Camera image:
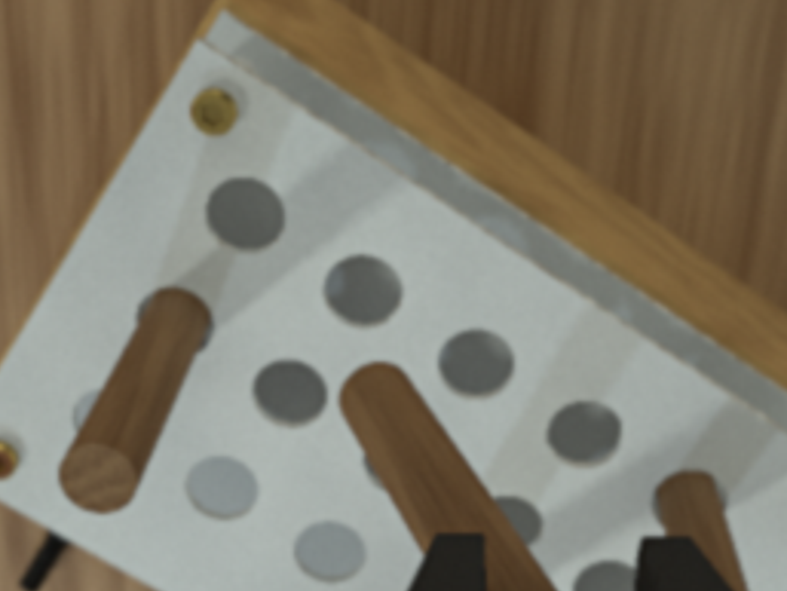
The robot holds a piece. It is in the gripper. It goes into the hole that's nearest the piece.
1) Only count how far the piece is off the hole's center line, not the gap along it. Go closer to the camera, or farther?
Farther.
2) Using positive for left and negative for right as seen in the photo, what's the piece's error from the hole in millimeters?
-3.2 mm
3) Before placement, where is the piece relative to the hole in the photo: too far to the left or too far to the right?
It's too far to the right.
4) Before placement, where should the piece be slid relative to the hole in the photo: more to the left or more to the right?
It should be slid more to the left.
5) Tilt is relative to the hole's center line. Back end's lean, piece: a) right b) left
a
